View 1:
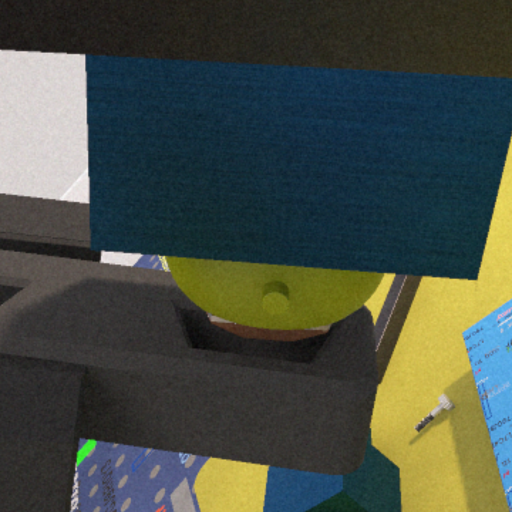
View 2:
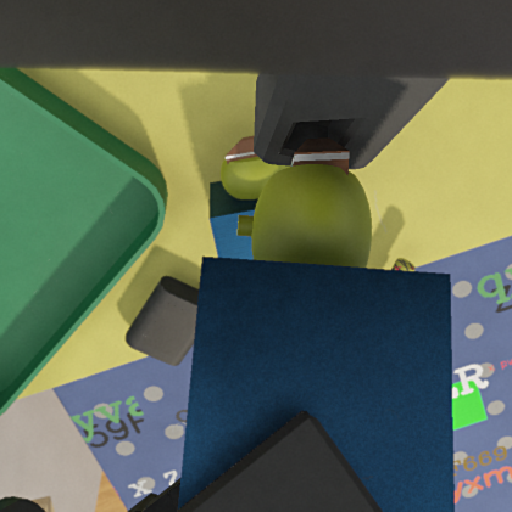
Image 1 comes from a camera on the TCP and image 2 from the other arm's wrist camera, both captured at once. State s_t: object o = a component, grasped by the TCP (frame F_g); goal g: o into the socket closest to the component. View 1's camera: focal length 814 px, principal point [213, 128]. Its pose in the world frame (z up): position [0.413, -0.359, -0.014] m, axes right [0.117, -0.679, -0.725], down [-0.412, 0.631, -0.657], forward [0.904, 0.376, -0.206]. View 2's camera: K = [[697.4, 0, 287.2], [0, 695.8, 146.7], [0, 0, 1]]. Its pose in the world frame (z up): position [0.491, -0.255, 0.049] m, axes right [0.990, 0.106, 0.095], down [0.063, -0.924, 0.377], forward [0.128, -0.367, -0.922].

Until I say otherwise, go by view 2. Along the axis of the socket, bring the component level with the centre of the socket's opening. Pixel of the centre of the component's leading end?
[314, 144]
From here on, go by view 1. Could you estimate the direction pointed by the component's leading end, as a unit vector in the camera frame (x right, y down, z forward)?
[-0.05, 0.89, 0.45]
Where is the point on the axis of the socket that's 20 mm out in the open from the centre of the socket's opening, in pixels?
[266, 216]
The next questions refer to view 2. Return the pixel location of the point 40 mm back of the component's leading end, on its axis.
[303, 383]
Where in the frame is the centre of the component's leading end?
[314, 146]
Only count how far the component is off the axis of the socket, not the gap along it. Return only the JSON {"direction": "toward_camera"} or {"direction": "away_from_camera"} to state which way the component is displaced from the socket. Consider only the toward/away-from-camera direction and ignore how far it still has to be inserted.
{"direction": "away_from_camera"}
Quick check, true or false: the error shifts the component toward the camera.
False
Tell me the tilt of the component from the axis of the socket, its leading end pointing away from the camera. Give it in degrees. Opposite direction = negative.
1
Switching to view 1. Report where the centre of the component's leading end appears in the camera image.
[267, 331]
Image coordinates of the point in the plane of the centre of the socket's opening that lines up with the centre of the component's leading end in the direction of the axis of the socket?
[267, 332]
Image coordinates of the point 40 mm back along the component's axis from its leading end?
[291, 85]
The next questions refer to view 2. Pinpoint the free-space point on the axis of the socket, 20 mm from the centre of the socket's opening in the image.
[315, 255]
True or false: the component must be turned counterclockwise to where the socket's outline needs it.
False
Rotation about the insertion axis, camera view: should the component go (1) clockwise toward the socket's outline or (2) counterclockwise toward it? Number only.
1
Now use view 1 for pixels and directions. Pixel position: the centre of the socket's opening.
[253, 331]
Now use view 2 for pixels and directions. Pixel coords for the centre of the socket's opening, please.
[316, 141]
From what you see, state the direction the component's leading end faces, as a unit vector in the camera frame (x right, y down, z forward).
[0.06, -0.95, 0.32]
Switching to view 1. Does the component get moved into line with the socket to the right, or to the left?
left
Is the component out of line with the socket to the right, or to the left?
right
